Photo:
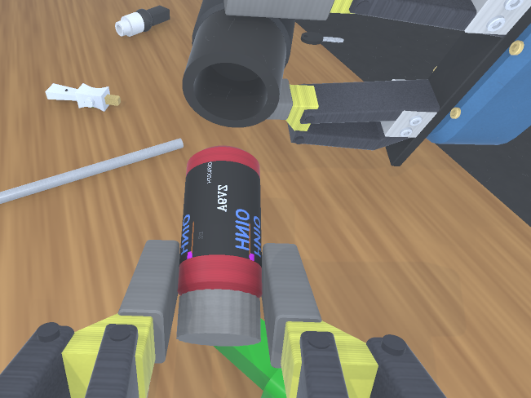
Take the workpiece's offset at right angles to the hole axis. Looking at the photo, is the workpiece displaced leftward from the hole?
No
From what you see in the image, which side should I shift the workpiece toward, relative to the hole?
The left
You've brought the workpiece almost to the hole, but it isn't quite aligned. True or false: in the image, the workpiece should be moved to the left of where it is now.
True
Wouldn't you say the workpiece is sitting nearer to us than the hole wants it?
No
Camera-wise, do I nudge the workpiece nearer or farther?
nearer
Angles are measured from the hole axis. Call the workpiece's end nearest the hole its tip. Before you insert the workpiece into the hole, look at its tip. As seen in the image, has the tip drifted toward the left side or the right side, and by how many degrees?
The left side, 9 degrees
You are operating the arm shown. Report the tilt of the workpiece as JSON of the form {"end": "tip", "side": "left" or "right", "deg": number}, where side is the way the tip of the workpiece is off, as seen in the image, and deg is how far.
{"end": "tip", "side": "left", "deg": 9}
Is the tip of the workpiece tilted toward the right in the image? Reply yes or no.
no
